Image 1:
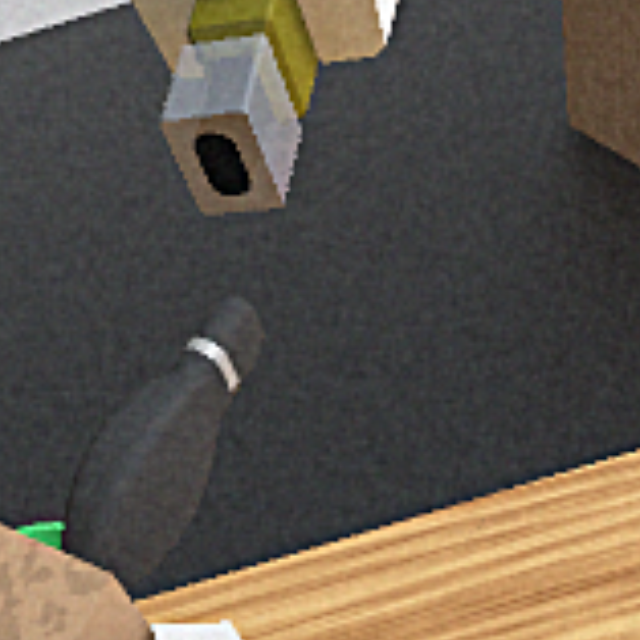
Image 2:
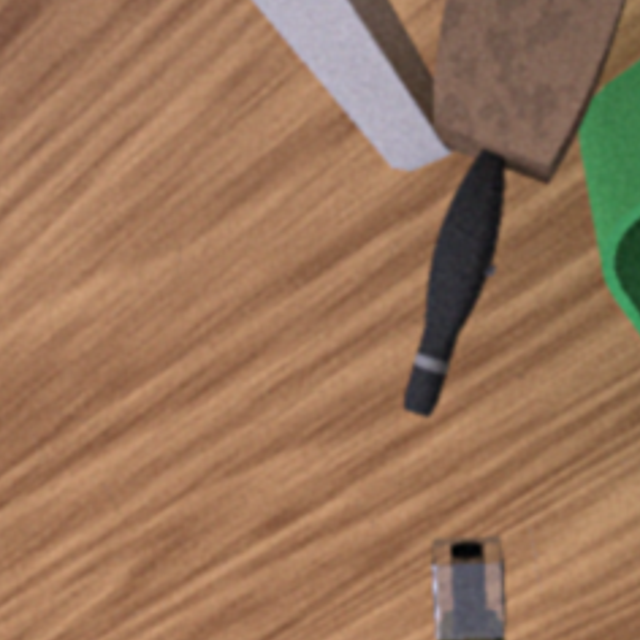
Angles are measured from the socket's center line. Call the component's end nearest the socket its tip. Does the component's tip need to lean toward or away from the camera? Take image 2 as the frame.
It needs to lean away from the camera.
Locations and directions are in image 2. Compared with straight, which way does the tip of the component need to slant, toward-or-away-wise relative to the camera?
Away from the camera
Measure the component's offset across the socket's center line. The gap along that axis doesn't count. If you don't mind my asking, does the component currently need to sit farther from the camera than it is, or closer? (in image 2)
closer
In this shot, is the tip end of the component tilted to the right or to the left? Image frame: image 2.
It's tilted to the left.
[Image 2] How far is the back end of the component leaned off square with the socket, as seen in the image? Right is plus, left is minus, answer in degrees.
20°
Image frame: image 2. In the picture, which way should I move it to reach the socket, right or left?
right
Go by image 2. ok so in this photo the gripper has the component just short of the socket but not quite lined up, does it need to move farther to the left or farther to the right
farther to the right
